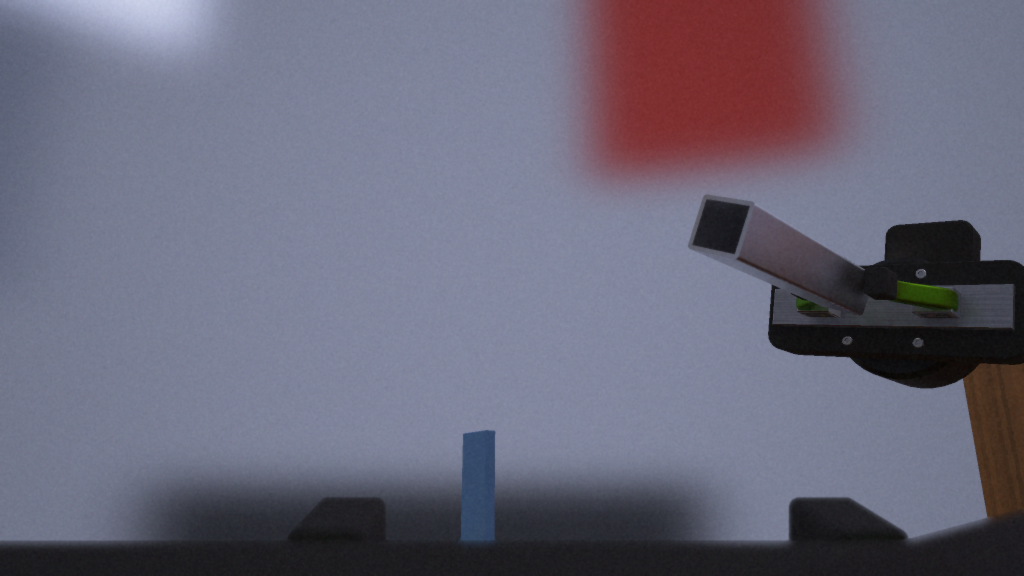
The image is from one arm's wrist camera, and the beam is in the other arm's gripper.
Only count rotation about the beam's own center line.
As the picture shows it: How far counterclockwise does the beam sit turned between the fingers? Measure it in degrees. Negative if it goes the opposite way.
-15

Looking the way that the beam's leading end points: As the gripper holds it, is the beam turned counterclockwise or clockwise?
Counterclockwise

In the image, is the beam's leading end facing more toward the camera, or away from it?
Toward

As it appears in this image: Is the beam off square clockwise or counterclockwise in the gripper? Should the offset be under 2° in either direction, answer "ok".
Clockwise
